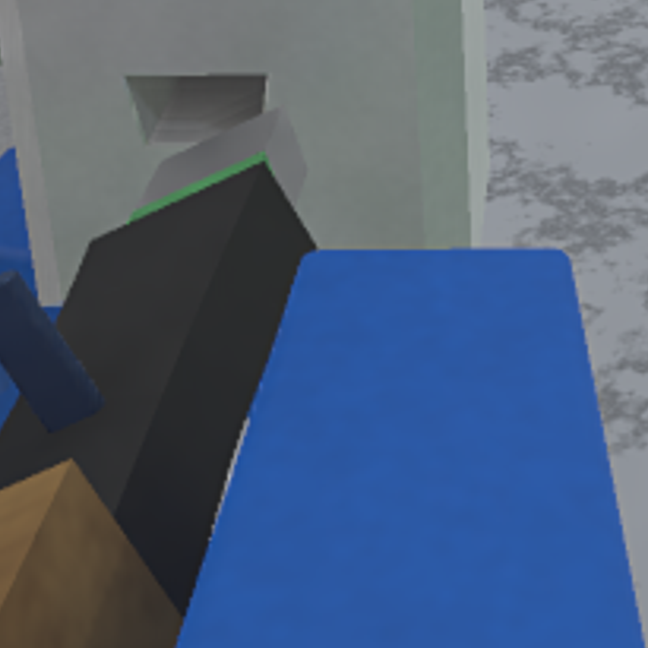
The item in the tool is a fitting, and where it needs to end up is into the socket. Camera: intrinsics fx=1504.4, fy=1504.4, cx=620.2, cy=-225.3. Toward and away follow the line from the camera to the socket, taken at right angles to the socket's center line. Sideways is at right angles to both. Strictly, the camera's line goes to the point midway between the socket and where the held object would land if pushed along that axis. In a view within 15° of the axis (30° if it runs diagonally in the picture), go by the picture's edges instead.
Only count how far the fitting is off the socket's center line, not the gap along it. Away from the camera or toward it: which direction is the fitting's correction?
Away from the camera.

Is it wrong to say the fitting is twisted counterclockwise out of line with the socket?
No

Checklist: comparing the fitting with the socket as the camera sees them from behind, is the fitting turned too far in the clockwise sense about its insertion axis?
No

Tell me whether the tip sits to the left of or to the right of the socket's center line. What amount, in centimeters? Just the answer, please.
0.30 cm right

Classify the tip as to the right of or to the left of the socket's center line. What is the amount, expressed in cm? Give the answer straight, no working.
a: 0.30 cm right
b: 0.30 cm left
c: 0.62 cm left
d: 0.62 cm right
a

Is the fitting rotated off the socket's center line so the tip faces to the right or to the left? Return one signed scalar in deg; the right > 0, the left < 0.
2

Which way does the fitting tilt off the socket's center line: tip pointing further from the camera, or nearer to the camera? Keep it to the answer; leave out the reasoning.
further

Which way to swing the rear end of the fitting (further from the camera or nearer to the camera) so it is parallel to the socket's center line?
further
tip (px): (242, 159)
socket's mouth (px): (198, 110)
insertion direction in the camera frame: [-0.02, -0.33, 0.94]
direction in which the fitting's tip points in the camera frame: [-0.02, -0.26, 0.97]
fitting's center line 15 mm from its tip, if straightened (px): (158, 378)
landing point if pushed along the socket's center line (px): (266, 97)
